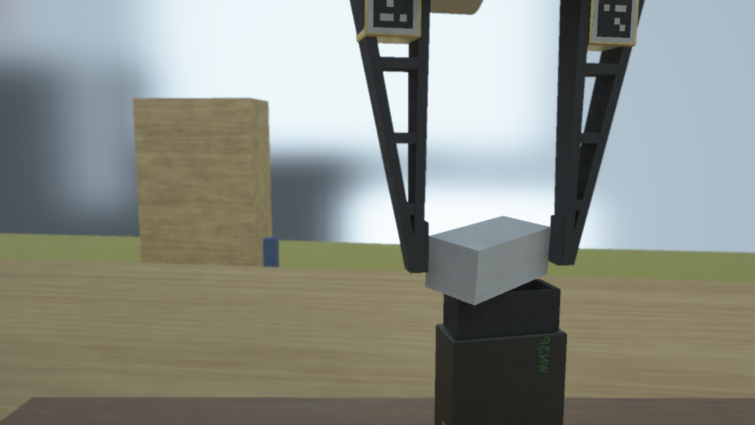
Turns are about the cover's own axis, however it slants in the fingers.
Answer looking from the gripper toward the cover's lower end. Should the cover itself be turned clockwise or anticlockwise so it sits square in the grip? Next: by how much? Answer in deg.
clockwise, 32°
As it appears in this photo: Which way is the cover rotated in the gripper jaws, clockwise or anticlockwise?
anticlockwise
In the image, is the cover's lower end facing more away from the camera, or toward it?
away
